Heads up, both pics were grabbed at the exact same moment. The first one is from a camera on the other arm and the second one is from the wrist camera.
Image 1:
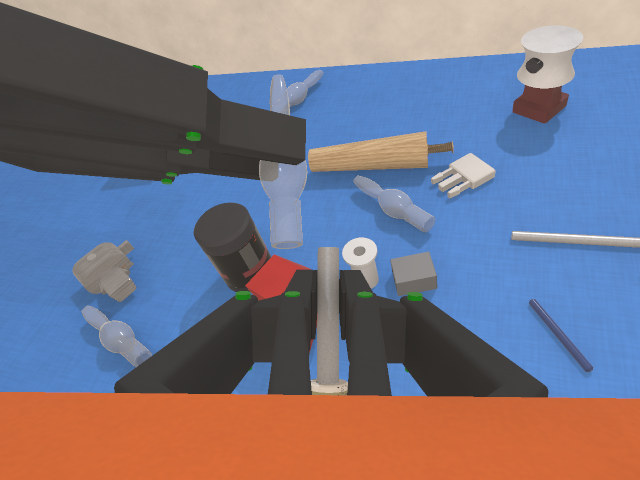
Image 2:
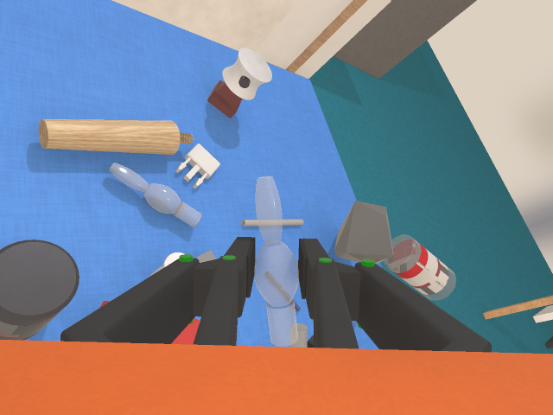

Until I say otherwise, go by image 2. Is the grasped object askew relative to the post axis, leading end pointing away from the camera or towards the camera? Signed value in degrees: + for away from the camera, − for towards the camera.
1
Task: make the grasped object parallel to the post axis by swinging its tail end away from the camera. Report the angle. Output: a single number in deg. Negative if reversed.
1
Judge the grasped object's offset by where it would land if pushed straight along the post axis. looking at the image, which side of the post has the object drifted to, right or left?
left
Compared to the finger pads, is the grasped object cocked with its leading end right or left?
Right
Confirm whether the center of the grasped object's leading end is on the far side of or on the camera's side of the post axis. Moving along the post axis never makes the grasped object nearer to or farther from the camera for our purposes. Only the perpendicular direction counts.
Camera's side
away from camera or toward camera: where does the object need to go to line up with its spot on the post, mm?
away from camera, 15.8 mm
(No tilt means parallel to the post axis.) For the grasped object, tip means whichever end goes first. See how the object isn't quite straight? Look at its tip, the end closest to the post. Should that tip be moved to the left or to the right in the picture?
Left
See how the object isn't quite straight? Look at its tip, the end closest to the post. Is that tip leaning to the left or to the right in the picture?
Right
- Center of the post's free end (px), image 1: (328,248)
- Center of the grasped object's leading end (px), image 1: (287,245)
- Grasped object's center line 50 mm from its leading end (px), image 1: (281,137)
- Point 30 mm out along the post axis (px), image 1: (328,178)
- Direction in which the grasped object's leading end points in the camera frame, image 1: [0.07, 0.97, -0.25]
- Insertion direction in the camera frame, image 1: [-0.01, 0.99, -0.13]
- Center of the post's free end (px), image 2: (299,327)
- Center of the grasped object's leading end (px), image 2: (284,339)
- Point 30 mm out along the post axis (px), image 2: (301,272)
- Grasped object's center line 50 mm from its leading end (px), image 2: (272,240)
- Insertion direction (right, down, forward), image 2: [-0.02, 0.99, 0.15]
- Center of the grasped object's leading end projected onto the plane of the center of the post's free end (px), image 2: (284,341)
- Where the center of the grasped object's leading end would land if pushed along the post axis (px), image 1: (286,247)
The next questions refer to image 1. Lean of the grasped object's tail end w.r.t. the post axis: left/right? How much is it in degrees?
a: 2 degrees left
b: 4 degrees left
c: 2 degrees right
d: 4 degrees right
b
